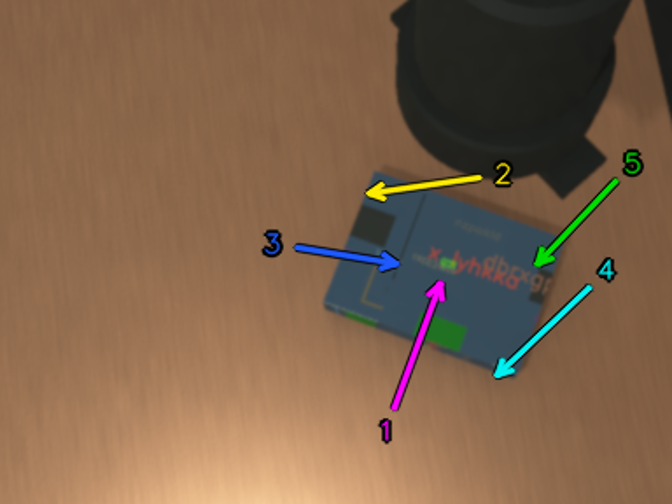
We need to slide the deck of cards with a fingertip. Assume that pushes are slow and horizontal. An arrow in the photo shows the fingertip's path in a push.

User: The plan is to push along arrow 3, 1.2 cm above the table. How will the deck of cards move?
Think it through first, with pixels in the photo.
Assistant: The push goes from [297, 247] to [396, 263].
In the photo, it goes mostly right.
The center of mass is at [443, 274].
The push's line passes through the center of mass.
Pushing right, through the center of mass, slides it with almost no turn.
Answer: It slides along with almost no turn.
